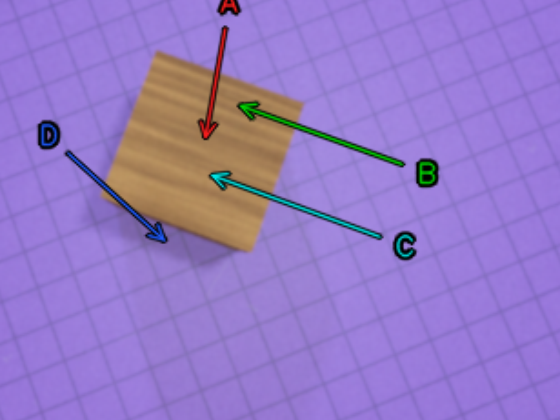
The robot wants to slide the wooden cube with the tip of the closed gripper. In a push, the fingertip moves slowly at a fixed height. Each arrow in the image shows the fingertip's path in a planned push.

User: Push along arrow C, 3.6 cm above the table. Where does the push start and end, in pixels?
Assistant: From (379, 236) to (212, 175)

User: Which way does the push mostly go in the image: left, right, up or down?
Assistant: left

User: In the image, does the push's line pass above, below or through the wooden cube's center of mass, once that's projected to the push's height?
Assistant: Below it

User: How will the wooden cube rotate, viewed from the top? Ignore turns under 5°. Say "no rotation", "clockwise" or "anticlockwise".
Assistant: clockwise
